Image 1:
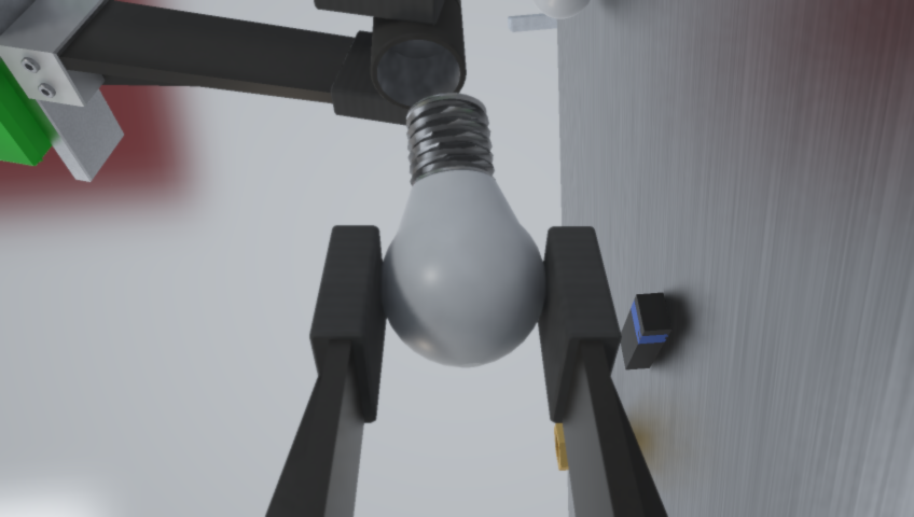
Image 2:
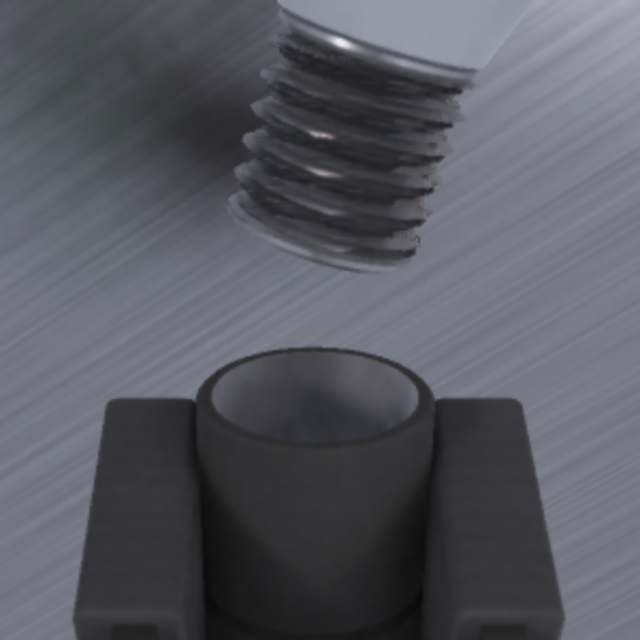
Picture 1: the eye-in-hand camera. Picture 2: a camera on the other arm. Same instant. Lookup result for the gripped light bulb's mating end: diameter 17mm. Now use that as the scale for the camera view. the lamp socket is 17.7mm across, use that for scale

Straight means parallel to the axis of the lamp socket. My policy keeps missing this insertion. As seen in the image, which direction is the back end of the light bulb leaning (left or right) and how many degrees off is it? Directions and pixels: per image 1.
Right, 3 degrees

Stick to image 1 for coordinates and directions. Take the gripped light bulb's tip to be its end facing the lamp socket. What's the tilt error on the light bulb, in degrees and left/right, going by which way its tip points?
3° left

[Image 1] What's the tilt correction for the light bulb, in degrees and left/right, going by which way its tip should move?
3° right

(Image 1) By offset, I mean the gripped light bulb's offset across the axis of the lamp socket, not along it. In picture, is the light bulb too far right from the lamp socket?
Yes

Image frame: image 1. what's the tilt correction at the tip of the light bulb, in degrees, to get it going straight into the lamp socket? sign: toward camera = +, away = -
-16°

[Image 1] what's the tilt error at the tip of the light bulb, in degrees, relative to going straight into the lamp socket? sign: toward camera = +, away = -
+16°

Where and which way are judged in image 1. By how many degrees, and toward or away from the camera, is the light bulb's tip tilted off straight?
16 degrees, toward the camera.
